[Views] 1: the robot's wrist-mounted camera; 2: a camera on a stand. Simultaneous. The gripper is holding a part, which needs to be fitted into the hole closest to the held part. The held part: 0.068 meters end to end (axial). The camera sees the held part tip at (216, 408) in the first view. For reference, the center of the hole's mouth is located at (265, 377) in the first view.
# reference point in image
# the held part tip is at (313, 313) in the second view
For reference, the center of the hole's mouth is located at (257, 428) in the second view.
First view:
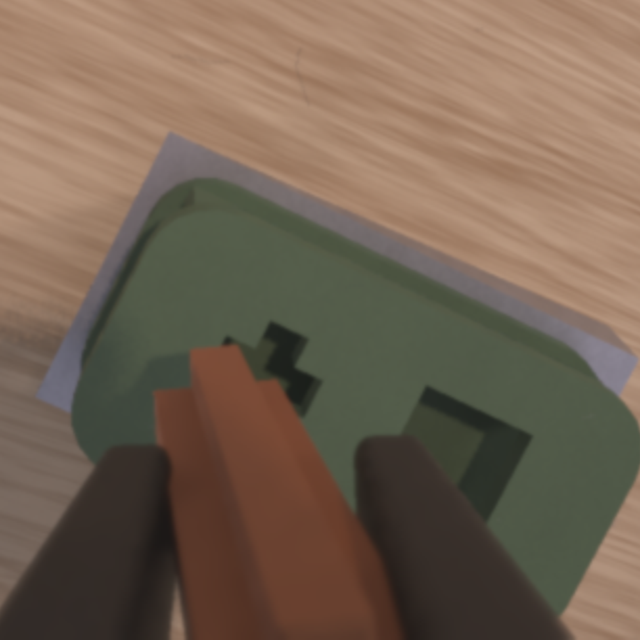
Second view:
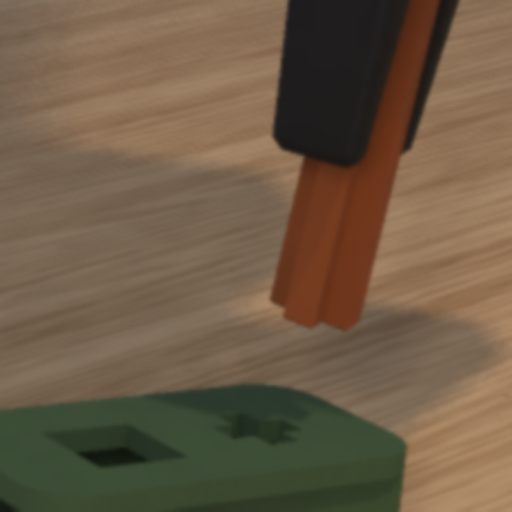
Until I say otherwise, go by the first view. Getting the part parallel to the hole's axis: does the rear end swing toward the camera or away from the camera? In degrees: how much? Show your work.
If it were straight, the part would be seen about 25° from end-on
It's seen about 17° from end-on
Its rear end leans 25 - 17 = 8° toward the camera, so its tip points away from the camera
=> away, 8°
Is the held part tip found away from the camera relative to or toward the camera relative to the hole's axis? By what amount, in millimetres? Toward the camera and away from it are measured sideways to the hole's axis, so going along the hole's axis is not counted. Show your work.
The first view: tip at (216, 408), hole at (265, 377)
The second view: tip at (313, 313), hole at (257, 428)
Let g be the gap along the axis, d the offset away from the first view's camera, and s the offset to the right in the first view
s ≈ -6.6 mm
In the first view it looks 2.2 mm out along the axis: 0.4 g + 0.91 d + 0.05 s = 2.2
In the second view it looks 19.7 mm out along the axis: 0.96 g + 0.08 d - 0.28 s = 19.7
Solving: g = 19.1 mm, d = -5.6 mm
=> toward, 5.6 mm
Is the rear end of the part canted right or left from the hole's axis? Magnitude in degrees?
right, 5°
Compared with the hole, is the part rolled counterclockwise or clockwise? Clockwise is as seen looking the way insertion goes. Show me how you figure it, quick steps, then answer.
Across its tip, its midline runs from (159, 413) to (273, 403)
Matched to the hole, that would run from (165, 384) to (267, 432)
So it's rolled about 29° counterclockwise
=> counterclockwise
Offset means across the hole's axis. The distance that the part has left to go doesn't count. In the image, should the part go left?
No
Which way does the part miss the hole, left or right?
left
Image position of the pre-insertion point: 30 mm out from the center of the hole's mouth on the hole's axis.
(288, 492)
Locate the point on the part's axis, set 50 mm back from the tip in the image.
(285, 607)
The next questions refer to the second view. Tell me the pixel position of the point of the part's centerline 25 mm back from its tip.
(347, 174)
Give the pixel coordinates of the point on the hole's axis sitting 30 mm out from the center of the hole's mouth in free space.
(277, 251)
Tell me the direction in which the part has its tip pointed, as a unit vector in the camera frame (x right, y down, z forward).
[-0.20, 0.96, 0.21]
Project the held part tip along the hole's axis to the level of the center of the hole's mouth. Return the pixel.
(301, 425)
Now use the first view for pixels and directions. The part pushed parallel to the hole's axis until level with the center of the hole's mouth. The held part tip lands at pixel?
(210, 344)
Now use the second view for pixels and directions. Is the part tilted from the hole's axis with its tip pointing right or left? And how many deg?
left, 7°
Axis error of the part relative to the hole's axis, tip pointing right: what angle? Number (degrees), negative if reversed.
-7
